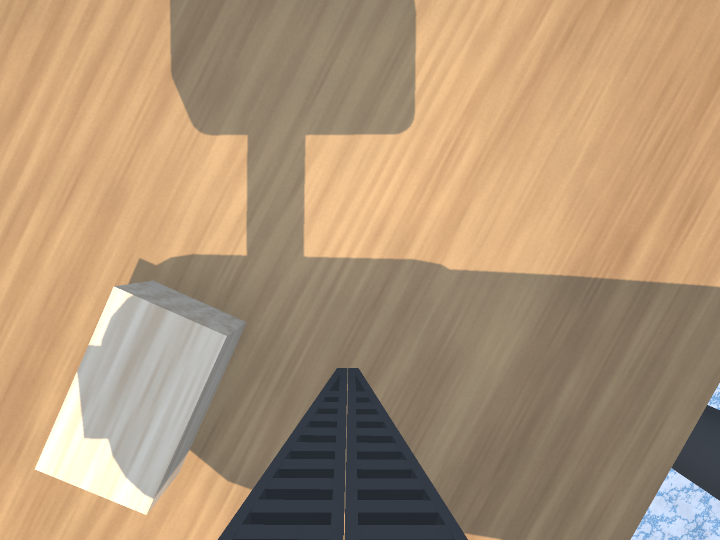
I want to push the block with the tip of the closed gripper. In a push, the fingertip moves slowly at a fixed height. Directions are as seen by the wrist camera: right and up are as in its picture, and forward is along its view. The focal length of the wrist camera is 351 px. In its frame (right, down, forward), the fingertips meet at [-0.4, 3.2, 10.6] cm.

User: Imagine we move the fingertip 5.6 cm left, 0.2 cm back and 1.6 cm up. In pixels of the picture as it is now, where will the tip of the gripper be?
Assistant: [158, 324]

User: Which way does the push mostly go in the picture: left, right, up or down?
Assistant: left

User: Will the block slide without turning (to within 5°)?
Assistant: No.
